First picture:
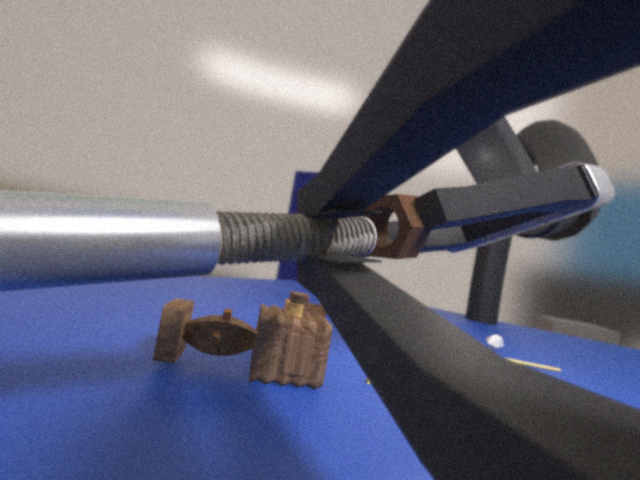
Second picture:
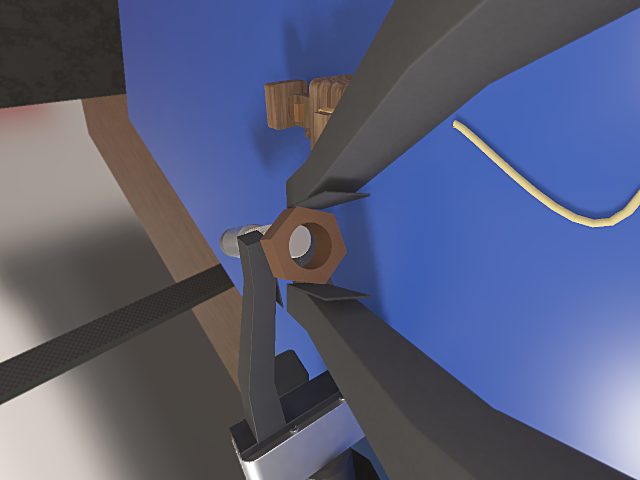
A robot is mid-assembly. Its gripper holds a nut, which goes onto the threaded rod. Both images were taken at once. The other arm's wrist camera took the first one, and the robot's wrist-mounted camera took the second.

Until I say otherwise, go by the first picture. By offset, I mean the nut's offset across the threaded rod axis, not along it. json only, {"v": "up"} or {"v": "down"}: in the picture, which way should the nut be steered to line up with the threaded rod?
{"v": "down"}

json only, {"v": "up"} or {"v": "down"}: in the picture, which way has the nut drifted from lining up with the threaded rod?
{"v": "up"}

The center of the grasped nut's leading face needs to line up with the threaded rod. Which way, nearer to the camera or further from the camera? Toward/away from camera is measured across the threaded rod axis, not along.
further

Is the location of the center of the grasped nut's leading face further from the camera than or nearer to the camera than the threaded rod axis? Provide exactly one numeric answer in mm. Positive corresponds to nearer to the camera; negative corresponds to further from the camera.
1.5
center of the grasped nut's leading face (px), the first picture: (382, 226)
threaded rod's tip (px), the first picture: (362, 236)
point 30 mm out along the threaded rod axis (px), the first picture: (409, 235)
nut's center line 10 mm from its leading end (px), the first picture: (397, 226)
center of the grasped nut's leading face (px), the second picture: (296, 246)
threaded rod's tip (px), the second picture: (294, 239)
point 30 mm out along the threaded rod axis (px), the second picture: (327, 237)
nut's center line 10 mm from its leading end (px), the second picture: (306, 245)
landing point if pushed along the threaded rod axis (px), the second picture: (287, 246)
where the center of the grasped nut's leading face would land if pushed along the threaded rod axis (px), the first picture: (365, 226)
